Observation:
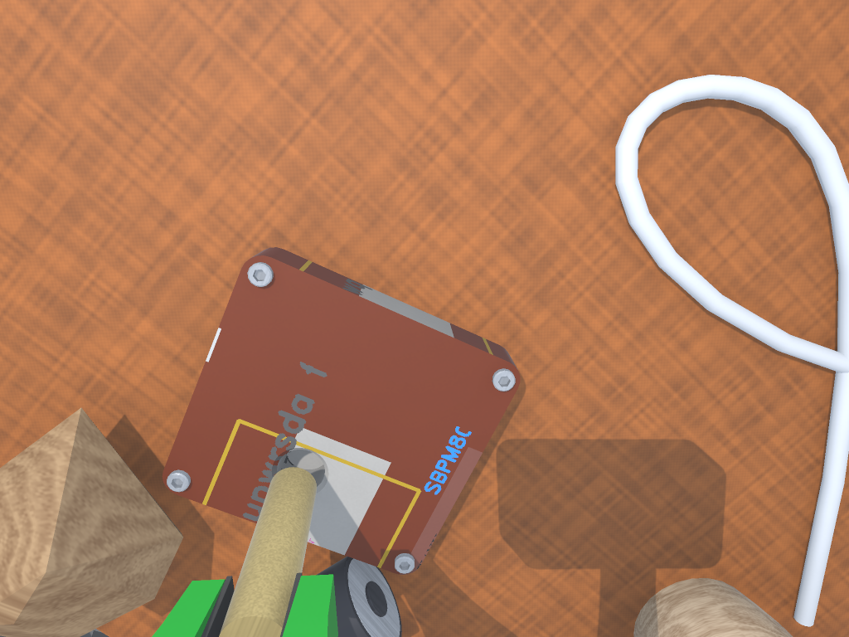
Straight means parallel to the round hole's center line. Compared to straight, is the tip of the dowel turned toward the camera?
No
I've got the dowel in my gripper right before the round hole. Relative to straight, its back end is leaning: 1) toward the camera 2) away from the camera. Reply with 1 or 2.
1
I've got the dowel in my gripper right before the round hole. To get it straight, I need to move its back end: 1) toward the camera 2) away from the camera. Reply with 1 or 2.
2
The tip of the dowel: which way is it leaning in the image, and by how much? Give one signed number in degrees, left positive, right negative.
2.5°
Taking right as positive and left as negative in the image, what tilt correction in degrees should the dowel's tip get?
2.5°
